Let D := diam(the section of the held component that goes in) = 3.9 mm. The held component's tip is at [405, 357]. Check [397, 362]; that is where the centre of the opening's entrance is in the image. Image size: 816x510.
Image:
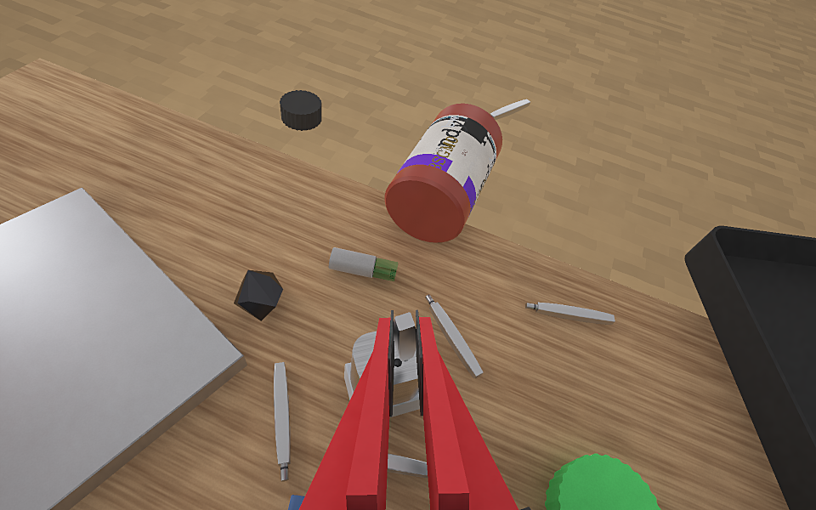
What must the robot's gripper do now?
Swing the held component's top 4 degrees right and 15 degrees away from the camera, pivoting on its bottom. Move the held component 3 mm left and 1 mm away from the camera. Then guide it straight in.
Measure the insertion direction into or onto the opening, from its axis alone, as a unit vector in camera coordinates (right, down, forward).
[-0.14, 0.59, 0.79]
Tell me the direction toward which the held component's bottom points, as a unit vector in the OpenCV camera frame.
[0.00, 0.41, 0.91]
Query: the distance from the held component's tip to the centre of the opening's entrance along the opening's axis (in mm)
10 mm
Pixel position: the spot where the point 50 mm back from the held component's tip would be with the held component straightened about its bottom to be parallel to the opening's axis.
[424, 300]
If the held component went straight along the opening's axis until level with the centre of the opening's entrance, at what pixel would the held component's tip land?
[402, 366]
